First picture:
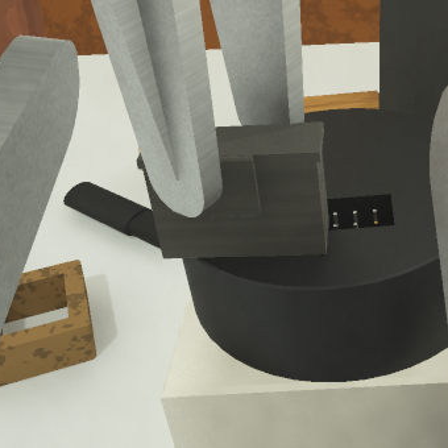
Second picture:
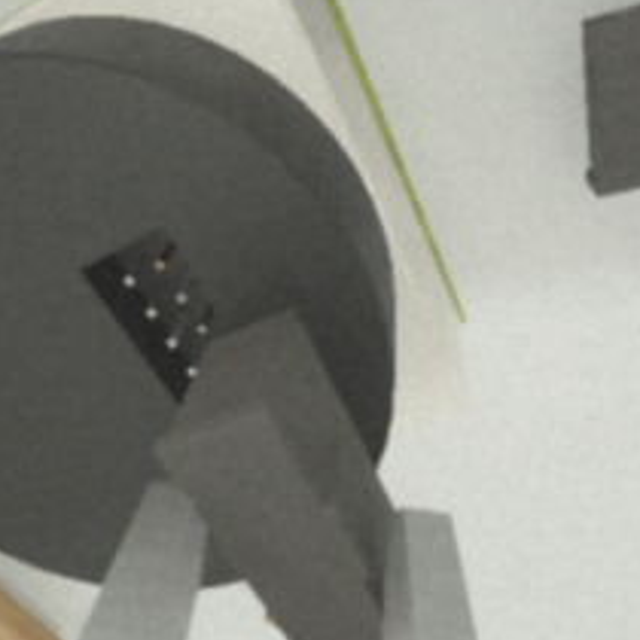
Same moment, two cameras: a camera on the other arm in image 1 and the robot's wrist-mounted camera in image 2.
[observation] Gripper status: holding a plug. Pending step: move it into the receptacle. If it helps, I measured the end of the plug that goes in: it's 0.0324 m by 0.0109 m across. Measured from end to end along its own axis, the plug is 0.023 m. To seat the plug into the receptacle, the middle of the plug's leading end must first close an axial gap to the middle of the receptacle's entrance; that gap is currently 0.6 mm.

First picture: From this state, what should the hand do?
Turn the plug 2° anticlockwise, as seen from its back end. Move the plug 14.3 mm to the right and 5.3 mm away from the viewer. Then slide it straight in.
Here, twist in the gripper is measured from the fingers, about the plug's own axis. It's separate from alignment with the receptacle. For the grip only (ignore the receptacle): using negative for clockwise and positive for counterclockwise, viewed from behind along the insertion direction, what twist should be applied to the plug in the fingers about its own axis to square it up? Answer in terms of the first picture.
-31°
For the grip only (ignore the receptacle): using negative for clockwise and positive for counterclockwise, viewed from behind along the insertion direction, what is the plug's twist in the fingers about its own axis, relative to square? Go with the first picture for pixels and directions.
31°
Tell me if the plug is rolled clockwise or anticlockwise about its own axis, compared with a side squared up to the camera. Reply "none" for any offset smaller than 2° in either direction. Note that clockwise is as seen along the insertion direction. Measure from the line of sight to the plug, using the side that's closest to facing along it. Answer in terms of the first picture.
Clockwise
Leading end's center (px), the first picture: [247, 240]
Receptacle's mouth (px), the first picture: [314, 215]
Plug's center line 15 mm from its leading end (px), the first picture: [237, 177]
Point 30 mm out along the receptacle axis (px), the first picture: [295, 86]
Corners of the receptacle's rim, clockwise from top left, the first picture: [241, 206], [390, 193], [394, 225], [234, 237]
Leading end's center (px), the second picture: [312, 437]
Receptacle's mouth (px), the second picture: [204, 371]
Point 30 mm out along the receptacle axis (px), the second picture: [139, 543]
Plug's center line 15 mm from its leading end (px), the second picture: [300, 512]
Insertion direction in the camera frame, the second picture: [0.06, -0.65, 0.76]
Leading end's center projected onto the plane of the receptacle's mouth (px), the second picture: [313, 434]
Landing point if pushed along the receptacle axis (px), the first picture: [248, 242]
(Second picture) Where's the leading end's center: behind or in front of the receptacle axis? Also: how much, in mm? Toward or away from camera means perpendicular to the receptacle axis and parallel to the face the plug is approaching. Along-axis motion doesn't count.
4.6 mm behind
